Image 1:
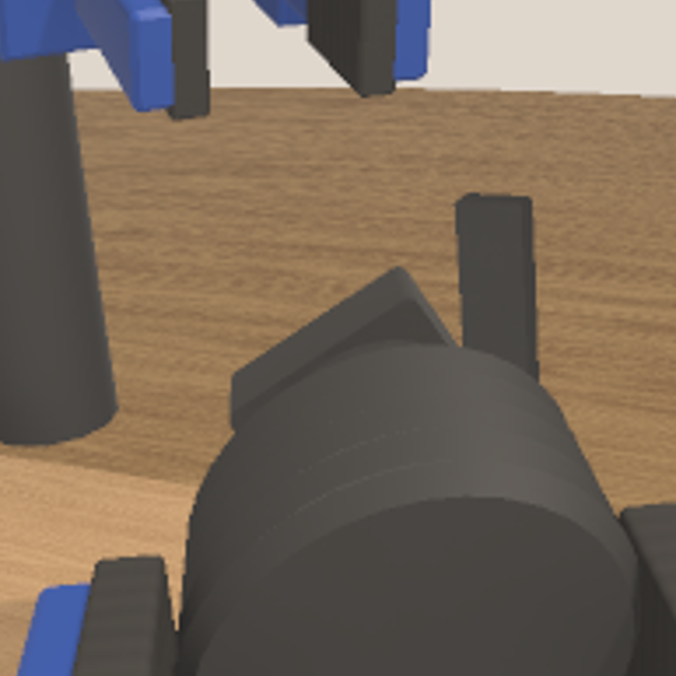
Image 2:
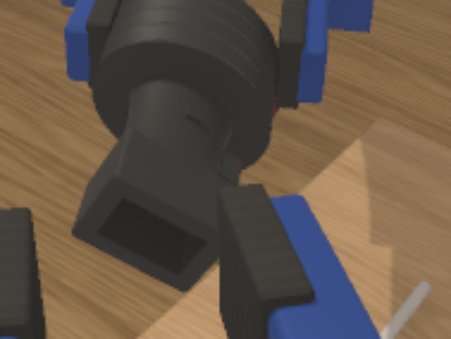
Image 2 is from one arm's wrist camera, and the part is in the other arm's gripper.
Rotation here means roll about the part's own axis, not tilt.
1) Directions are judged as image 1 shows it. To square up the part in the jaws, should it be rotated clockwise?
Yes
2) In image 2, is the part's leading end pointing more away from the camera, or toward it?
Toward
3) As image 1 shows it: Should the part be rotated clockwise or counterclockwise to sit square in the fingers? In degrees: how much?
29° clockwise
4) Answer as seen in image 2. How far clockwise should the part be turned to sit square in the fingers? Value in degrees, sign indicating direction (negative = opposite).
-29
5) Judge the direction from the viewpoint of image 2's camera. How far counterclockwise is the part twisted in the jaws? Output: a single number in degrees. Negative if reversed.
-29
